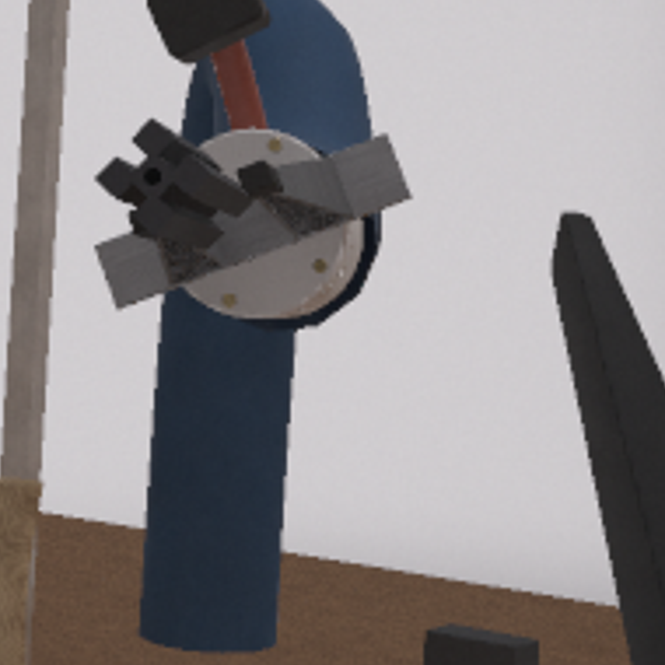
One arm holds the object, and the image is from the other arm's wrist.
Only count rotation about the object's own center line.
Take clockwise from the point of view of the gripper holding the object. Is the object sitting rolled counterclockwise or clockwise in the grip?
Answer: Clockwise
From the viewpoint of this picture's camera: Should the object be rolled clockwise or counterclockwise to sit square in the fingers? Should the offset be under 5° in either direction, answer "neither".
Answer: Clockwise
